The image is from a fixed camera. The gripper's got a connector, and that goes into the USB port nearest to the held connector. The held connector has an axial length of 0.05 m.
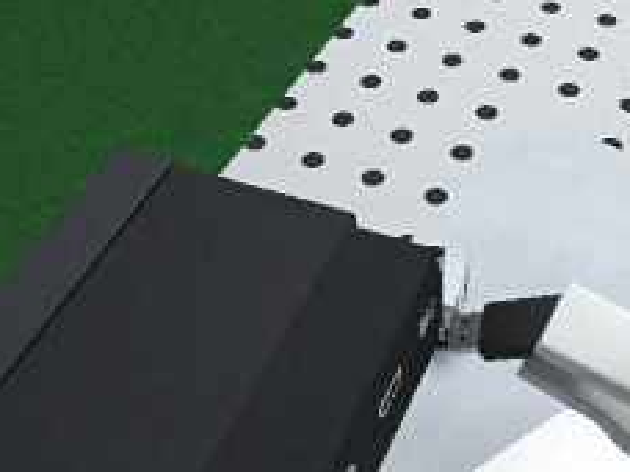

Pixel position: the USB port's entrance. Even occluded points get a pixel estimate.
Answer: (427, 317)
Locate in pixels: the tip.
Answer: (452, 334)
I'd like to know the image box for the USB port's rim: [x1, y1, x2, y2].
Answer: [419, 297, 434, 338]
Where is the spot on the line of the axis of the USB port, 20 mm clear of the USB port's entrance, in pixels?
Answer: (487, 335)
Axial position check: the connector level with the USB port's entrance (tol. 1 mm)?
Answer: No
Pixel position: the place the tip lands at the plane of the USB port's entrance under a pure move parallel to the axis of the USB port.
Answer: (427, 327)
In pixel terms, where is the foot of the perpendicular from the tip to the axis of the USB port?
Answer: (452, 325)
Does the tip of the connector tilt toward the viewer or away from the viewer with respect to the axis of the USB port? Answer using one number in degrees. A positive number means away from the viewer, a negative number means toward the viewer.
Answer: 19
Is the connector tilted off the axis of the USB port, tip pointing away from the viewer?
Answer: Yes
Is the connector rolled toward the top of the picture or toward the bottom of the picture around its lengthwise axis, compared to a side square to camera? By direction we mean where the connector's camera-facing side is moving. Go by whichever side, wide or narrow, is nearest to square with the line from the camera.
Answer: Up
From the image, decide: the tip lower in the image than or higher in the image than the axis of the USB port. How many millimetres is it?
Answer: 2.9 mm lower
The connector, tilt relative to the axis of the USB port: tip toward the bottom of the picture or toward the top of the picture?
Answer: Down
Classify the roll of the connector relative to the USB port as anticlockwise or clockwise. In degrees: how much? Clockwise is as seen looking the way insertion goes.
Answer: Unclear from this view: probably between 10° anticlockwise and 43° anticlockwise. I'd look again from closer, or from another side.
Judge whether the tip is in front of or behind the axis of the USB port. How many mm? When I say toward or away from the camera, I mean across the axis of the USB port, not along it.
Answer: Can't tell exactly from this view: somewhere between 4.0 mm in front and 11.0 mm behind. I'd look again from closer, or from another side.
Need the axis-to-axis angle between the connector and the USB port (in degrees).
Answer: 26
